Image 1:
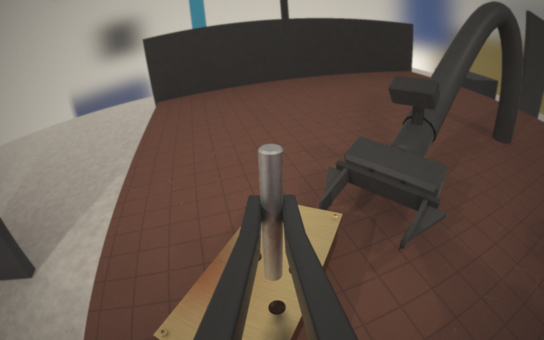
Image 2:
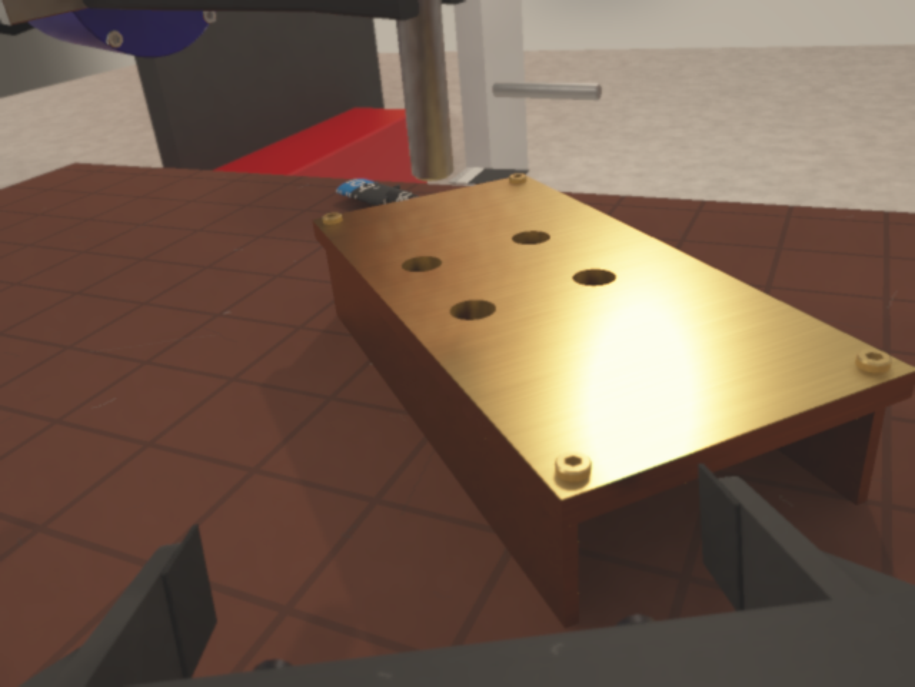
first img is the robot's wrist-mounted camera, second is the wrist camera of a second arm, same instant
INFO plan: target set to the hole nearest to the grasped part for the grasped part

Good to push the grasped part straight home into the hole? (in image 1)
Not yet. Tilt the grasped part's rear end 4 deg left and 4 deg towards the camera, pivoting on its tip. Shift the grasped part 7 mm towards the camera. Then slide it straight in.

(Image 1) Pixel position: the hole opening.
(277, 307)

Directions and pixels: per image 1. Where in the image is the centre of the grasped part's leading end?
(273, 275)

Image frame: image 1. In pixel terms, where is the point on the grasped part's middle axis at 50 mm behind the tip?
(271, 204)

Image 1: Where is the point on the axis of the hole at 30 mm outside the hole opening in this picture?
(273, 281)

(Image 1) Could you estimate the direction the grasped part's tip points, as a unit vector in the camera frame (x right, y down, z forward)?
[0.02, 0.90, 0.44]

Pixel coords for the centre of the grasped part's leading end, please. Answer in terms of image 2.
(433, 174)

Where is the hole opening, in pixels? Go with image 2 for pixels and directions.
(421, 264)

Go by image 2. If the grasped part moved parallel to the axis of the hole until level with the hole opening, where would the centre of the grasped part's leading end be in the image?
(442, 269)

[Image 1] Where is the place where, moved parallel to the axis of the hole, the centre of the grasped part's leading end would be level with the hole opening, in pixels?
(276, 298)
